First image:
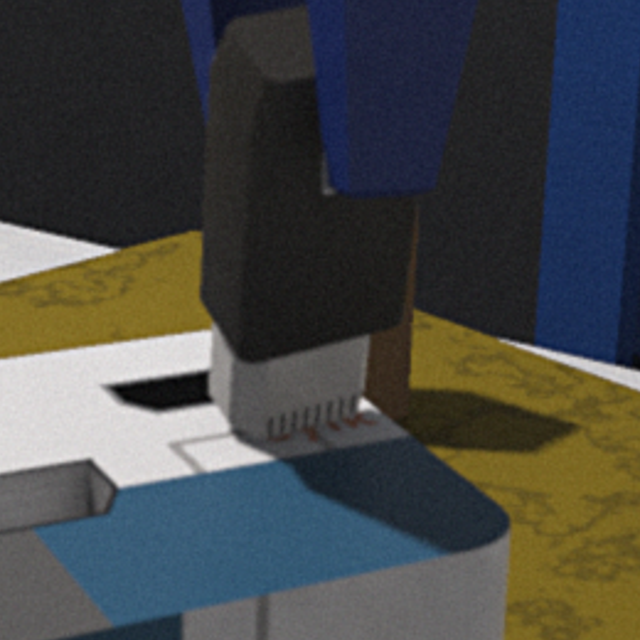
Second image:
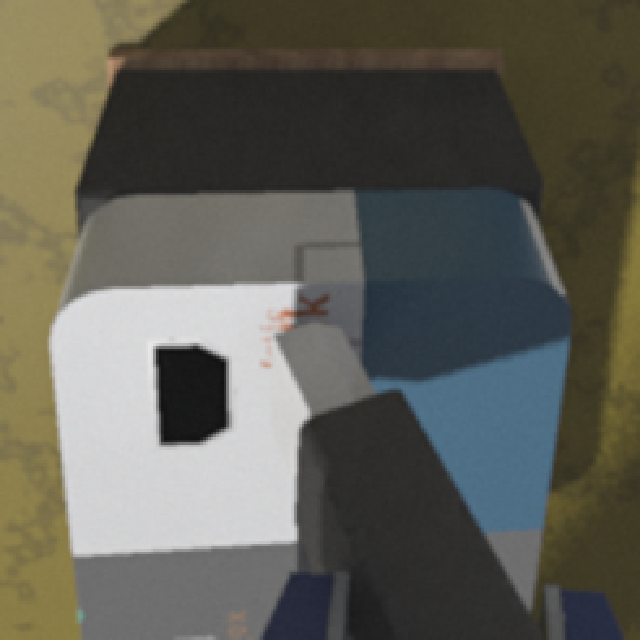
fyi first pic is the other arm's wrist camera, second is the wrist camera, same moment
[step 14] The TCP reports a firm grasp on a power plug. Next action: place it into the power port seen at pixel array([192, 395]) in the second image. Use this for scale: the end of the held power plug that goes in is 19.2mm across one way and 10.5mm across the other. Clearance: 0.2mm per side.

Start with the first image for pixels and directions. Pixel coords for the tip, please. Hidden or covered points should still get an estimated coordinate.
(293, 401)
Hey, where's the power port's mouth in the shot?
(190, 389)
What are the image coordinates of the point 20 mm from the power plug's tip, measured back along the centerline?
(303, 285)
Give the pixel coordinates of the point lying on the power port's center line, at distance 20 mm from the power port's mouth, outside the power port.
(191, 249)
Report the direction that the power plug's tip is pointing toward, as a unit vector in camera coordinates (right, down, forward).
[-0.15, 0.73, 0.66]
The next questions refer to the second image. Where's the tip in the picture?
(304, 369)
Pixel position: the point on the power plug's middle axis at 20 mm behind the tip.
(358, 480)
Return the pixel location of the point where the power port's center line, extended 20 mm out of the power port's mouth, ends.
(180, 504)
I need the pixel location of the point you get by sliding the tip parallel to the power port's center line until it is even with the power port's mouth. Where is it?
(304, 353)
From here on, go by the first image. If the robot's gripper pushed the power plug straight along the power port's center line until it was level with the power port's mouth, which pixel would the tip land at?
(292, 426)
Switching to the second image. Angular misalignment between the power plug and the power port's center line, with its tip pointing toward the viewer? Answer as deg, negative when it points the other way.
6.3
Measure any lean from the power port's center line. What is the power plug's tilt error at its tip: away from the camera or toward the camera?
The tip is off by 6.3° toward the camera.
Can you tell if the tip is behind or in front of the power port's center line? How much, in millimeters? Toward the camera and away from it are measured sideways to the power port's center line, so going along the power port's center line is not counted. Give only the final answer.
8.0 mm in front
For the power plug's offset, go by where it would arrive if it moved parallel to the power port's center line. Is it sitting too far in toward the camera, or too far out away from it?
Too far in toward the camera
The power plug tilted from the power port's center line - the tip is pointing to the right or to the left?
left
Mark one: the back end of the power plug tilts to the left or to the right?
right
